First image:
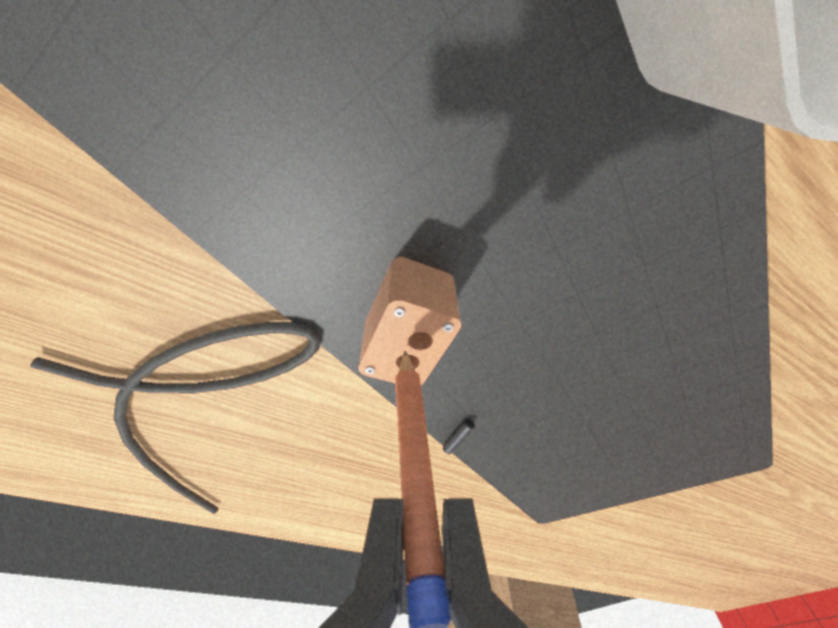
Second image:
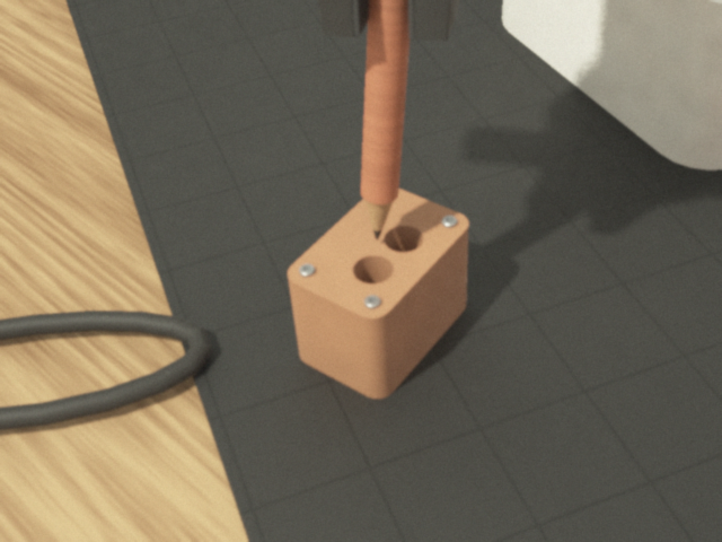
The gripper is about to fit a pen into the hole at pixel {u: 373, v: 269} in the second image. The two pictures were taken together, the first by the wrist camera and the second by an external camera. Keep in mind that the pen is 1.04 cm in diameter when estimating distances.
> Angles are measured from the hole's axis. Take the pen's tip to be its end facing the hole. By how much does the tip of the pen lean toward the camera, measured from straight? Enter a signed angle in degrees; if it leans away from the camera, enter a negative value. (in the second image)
1.7°

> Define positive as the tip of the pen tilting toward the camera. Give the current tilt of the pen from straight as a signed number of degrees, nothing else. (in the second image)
1.7

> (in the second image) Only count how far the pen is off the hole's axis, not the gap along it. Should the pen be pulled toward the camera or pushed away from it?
pulled

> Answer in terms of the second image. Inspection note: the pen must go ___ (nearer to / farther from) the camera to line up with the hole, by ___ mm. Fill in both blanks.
Nearer to, 10.1 mm

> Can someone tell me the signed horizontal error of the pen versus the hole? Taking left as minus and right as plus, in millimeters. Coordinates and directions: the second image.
+1.6 mm

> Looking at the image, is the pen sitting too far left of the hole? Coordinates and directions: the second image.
No

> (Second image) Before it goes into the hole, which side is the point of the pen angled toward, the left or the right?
It's angled toward the left.

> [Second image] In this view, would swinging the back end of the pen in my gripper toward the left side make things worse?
No

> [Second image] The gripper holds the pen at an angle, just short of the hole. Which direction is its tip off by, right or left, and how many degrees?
Left, 5.0 degrees
